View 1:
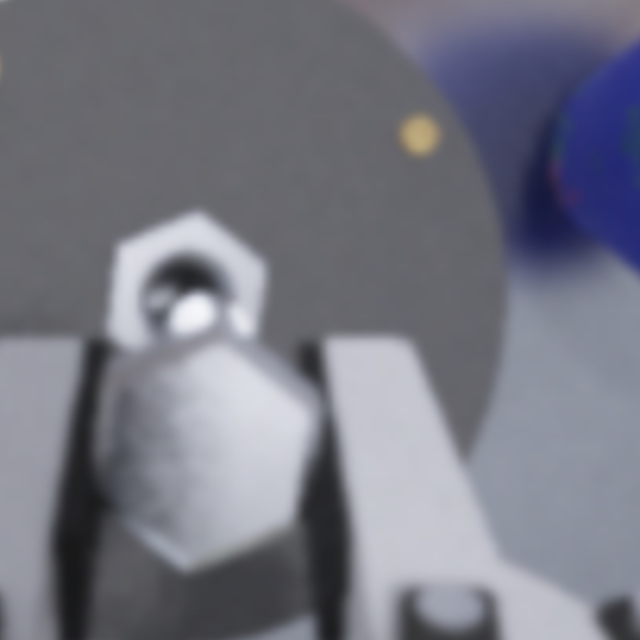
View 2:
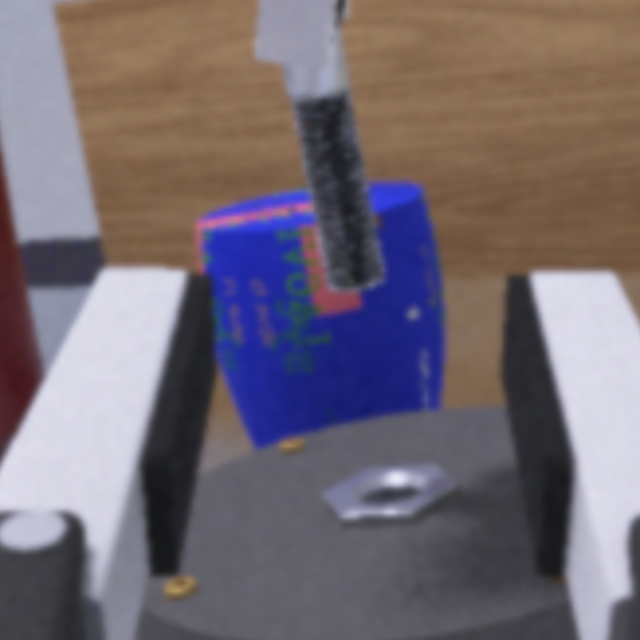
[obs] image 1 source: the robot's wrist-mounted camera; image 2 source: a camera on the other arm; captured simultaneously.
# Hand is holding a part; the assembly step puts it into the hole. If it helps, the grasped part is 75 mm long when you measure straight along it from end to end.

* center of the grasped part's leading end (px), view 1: (205, 339)
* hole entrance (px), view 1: (187, 299)
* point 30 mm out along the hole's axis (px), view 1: (219, 321)
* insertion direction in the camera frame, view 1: [-0.20, -0.19, 0.96]
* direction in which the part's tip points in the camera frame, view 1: [-0.03, -0.19, 0.98]
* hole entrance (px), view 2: (389, 488)
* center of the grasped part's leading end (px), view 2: (355, 280)
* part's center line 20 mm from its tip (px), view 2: (337, 184)
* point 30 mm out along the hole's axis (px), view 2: (367, 350)
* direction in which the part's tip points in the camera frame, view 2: [0.16, 0.89, 0.43]
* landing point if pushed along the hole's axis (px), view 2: (389, 496)
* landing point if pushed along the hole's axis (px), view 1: (158, 302)

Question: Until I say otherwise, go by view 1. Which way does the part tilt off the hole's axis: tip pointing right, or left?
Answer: right

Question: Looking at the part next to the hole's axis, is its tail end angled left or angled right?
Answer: left

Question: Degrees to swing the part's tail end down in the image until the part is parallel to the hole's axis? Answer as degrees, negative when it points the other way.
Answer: 0

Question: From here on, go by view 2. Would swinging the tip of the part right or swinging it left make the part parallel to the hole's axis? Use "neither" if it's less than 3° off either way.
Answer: neither
